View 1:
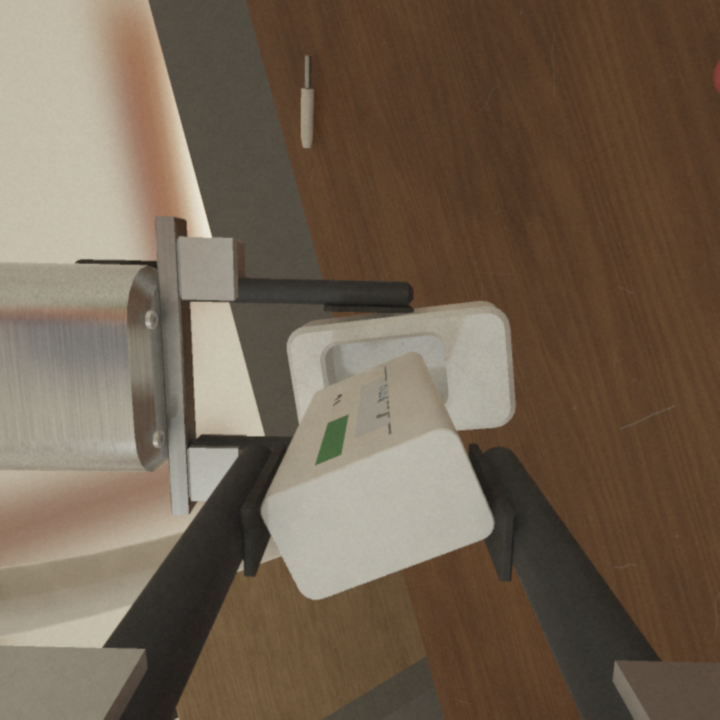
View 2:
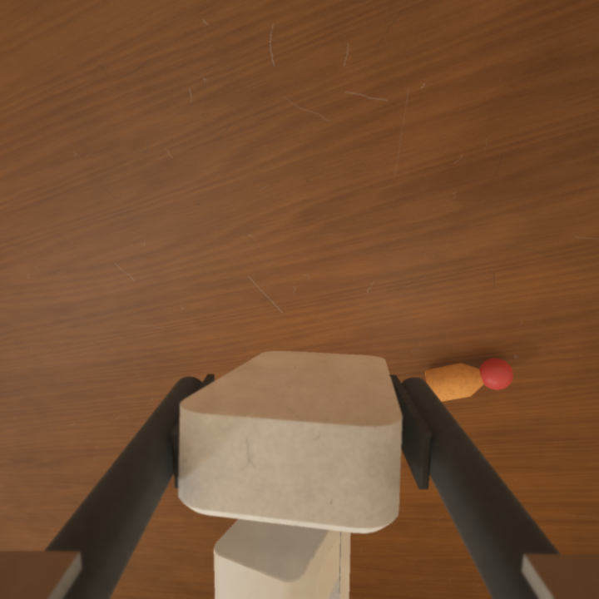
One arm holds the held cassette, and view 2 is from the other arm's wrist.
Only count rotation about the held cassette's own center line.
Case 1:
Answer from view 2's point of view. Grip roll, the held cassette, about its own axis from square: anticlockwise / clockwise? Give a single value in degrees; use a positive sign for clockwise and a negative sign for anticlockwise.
+24
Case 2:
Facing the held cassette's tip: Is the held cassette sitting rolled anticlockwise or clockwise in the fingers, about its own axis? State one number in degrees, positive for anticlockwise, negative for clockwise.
-24
